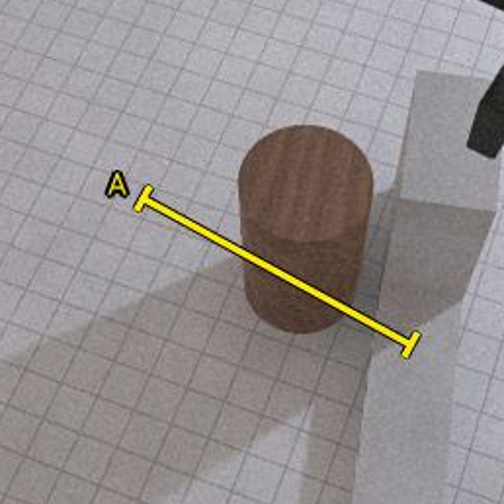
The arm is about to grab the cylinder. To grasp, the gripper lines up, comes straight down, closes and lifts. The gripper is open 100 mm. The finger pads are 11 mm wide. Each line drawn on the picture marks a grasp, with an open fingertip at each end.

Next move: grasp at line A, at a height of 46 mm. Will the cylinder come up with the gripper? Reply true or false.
false
